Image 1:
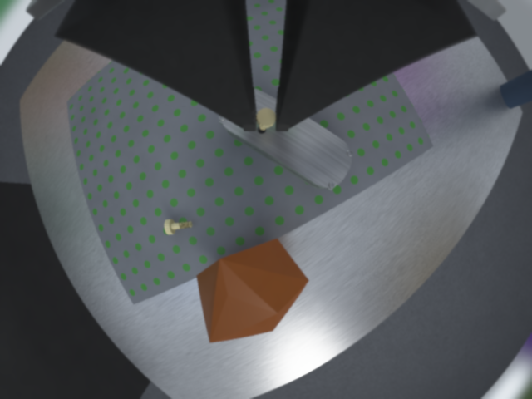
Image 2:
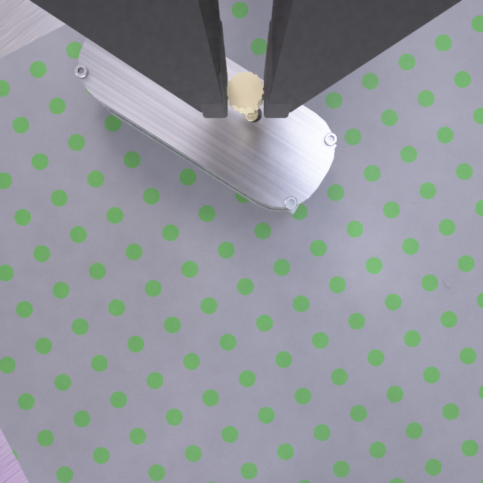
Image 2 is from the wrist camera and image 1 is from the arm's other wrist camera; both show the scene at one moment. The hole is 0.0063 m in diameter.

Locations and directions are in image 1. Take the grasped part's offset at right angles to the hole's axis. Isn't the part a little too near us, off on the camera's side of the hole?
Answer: No
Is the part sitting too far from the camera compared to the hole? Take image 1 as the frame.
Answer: Yes
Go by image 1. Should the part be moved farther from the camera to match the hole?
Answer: No
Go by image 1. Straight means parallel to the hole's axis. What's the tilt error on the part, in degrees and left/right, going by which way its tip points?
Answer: 6° left
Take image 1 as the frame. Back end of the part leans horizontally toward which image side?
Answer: Right
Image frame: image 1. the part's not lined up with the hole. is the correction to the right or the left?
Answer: to the left
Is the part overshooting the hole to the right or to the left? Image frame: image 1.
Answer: right
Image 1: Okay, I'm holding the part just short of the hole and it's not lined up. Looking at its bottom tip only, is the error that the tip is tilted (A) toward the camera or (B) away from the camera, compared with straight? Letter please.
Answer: B
